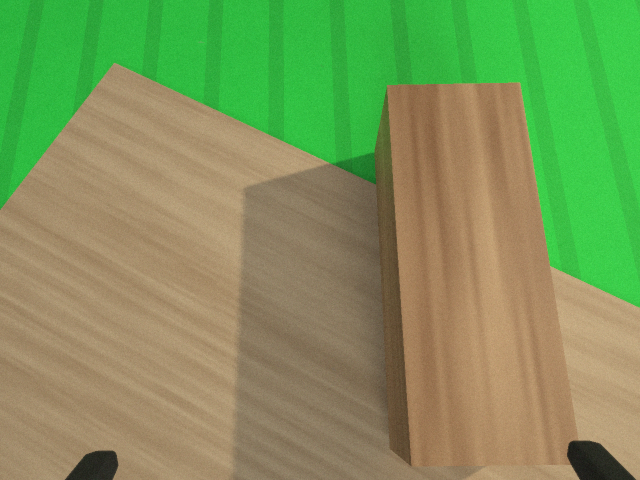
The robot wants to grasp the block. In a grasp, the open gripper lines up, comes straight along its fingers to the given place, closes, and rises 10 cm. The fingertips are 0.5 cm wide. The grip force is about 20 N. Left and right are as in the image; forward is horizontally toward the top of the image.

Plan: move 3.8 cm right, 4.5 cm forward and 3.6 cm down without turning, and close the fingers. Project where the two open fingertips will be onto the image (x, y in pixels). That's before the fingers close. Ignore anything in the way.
(314, 282) and (617, 275)

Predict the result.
It's held firmly, and lifts cleanly.

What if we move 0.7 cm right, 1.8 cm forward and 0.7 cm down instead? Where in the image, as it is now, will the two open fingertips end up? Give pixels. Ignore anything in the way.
(171, 367) and (572, 358)
